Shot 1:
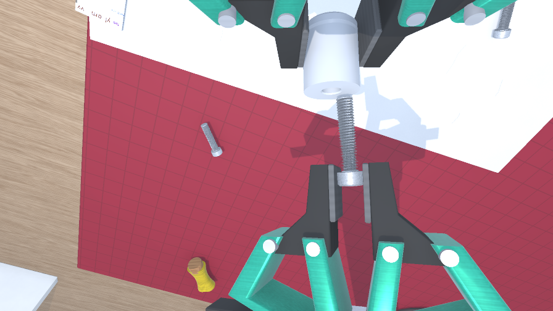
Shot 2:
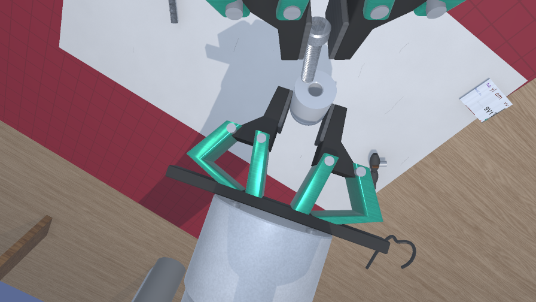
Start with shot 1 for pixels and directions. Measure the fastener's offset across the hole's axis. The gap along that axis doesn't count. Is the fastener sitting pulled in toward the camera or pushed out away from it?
Pushed out away from the camera, 4.2 mm.
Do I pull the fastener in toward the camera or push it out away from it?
Pull it in toward the camera, 4.2 mm.
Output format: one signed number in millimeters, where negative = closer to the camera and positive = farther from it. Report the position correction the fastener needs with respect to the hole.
-4.2
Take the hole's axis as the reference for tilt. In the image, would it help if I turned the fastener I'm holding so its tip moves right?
Yes
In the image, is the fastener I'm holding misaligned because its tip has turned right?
No
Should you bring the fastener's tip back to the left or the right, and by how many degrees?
The right, 2°
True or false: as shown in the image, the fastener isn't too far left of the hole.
True
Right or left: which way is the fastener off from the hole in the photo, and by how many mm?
Right, 4.3 mm
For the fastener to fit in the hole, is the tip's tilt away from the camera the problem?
No
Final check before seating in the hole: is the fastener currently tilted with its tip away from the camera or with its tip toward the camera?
It is tilted with its tip 5° toward the camera.
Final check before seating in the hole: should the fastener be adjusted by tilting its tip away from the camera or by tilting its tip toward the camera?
It should be adjusted by tilting its tip 5° away from the camera.
